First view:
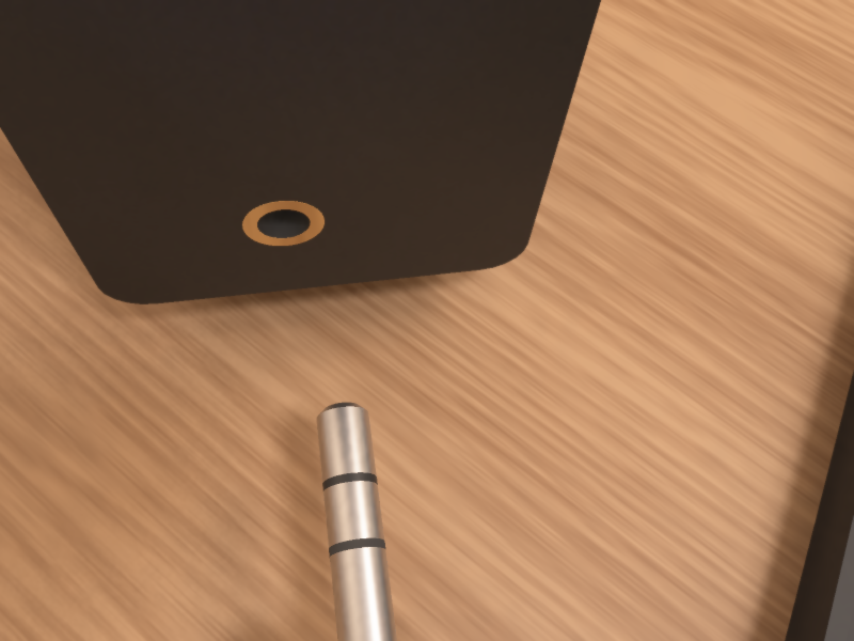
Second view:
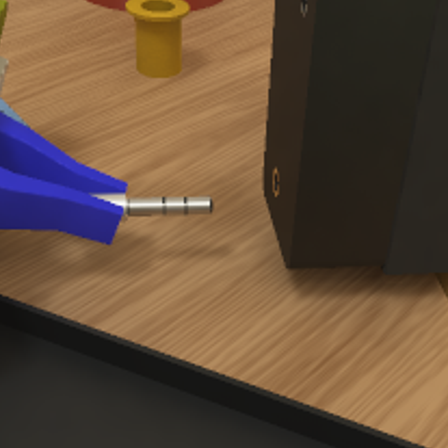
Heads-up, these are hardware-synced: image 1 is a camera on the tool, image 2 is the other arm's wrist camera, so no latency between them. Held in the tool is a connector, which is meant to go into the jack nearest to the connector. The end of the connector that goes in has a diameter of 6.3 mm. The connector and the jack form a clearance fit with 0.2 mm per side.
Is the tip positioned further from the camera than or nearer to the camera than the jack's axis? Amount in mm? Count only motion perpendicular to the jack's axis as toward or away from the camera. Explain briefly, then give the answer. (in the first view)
The first view: tip at x=341, y=409, jack at x=283, y=224
The second view: tip at x=212, y=205, jack at x=276, y=182
Let g be the gap along the axis, d the offset away from the first view's camera, and s the offset to the right in the first view
s ≈ 4.8 mm
In the first view it looks 22.7 mm out along the axis: 0.84 g + 0.55 d - 0.01 s = 22.7
In the second view it looks 7.4 mm across the axis (down is positive): 0.85 d + 0.52 s = 7.4
Solving: g = 23.3 mm, d = 5.8 mm
Final answer: Further, 5.8 mm
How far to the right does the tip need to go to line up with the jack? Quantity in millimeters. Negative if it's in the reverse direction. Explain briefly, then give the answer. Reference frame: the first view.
Tip at x=341, y=409, jack at x=283, y=224
Gap along the axis ≈ 23.4 mm
Pushed straight in, it lands at x=323, y=244
Its miss has a component of 37.5 px to the right
Scale that way ≈ 7.77 px/mm
Offset = 37.5 / 7.77 = 4.8 mm
Final answer: -4.8
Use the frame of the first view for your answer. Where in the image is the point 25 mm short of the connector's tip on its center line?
x=365, y=623
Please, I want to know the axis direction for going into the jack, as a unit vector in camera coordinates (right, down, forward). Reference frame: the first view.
[-0.15, -0.89, 0.43]
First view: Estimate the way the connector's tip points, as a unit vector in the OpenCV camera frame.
[-0.15, -0.89, 0.43]
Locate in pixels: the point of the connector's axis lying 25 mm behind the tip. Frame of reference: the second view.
x=141, y=206
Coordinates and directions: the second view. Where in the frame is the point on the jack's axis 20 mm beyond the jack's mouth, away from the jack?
x=220, y=183
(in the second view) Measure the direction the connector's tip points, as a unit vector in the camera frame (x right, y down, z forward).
[0.98, -0.06, 0.17]
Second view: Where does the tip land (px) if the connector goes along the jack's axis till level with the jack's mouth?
x=276, y=203
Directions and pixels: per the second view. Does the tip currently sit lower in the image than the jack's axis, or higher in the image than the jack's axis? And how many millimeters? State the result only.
Lower, 7.4 mm
